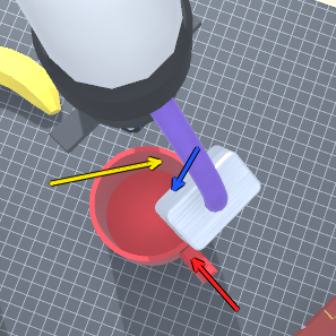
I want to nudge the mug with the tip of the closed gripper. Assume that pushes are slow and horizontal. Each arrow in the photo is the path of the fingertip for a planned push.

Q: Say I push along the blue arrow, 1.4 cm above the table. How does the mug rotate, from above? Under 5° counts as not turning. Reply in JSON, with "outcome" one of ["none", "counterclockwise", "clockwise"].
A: {"outcome": "none"}
